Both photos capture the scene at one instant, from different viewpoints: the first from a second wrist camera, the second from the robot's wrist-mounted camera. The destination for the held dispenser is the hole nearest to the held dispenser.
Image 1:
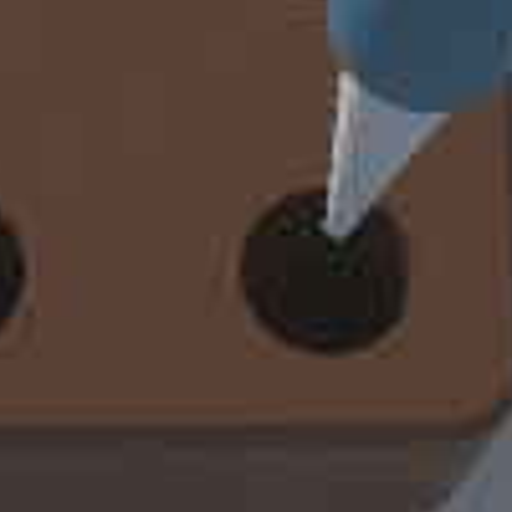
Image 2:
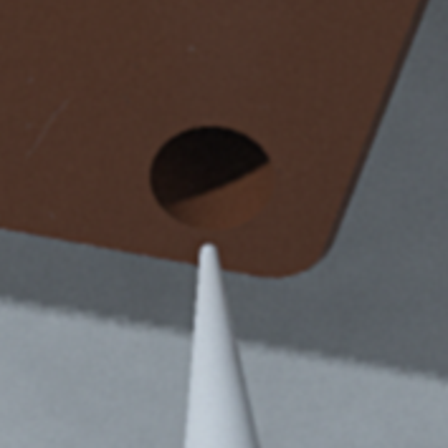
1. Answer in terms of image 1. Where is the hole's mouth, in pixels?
(327, 270)

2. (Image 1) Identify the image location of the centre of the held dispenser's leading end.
(337, 227)

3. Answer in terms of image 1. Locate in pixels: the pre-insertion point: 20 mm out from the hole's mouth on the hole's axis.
(343, 198)

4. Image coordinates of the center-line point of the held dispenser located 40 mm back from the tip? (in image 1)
(424, 21)

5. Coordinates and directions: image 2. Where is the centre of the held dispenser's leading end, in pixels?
(208, 251)

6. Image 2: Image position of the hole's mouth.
(211, 180)

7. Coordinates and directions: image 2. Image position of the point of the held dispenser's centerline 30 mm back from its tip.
(221, 434)

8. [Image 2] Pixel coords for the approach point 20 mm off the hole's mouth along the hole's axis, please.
(207, 290)

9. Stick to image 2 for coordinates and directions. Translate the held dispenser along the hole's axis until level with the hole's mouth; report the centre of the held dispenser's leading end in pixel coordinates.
(211, 180)

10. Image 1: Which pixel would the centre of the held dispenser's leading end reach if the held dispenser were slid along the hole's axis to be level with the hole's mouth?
(327, 271)

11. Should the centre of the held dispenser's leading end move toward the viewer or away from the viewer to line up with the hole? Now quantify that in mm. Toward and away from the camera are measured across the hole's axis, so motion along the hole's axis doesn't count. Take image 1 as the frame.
away, 0.1 mm

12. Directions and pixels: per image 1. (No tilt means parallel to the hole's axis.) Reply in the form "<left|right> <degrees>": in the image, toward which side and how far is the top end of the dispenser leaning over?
right 4

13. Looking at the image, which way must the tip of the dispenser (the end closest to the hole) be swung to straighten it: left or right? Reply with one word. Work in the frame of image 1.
right

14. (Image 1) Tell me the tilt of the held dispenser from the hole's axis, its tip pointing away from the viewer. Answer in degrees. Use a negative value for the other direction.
-2

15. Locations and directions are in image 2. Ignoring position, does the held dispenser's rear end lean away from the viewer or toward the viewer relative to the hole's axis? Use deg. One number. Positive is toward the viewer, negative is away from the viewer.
1

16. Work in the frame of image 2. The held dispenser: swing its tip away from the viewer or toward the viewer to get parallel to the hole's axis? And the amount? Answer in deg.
toward, 1 degree
